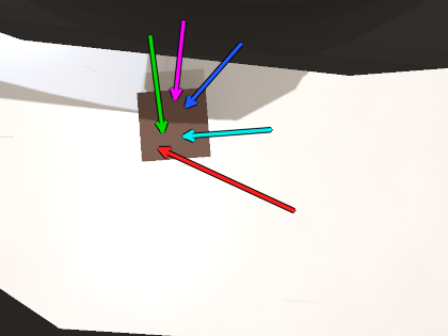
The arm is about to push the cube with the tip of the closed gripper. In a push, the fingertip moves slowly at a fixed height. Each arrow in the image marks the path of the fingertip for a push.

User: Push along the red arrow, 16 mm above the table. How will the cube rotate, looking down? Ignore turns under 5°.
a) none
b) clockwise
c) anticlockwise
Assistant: b
